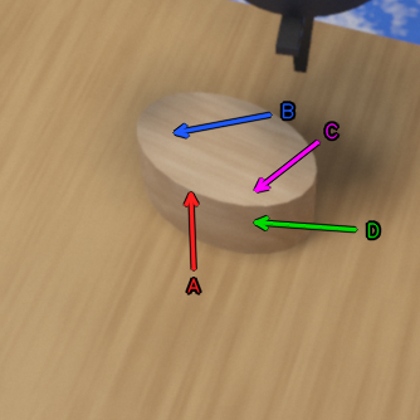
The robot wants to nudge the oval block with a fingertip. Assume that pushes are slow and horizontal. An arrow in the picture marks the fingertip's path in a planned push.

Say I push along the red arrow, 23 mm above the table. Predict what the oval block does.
It slides, and turns clockwise by about 15° (seen from above).
